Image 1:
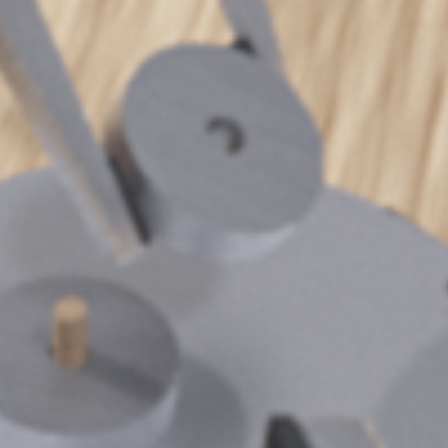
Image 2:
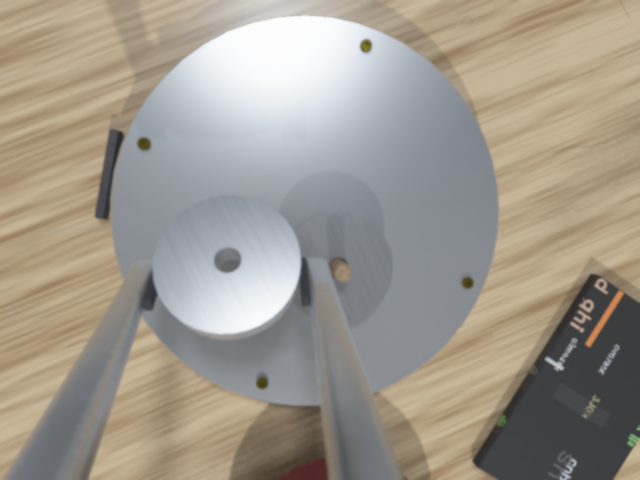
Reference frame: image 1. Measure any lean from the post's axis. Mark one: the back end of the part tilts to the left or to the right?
right
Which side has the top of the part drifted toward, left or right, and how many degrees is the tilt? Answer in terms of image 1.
Right, 22.1°
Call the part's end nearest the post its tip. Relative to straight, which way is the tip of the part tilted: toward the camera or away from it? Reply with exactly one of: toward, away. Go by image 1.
away
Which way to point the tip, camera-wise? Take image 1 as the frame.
Toward the camera.
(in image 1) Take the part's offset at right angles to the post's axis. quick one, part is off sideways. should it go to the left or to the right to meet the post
to the left
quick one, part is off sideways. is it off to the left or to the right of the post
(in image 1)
to the right
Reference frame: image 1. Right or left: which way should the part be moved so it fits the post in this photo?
left
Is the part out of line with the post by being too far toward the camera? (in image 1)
No
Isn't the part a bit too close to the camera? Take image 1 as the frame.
No
